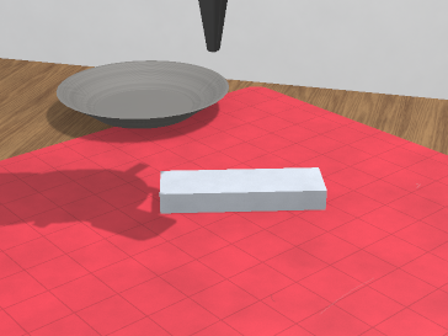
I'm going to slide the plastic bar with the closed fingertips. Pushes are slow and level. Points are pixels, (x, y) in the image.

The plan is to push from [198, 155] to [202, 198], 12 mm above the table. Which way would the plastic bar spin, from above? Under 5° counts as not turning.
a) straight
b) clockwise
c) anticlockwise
c
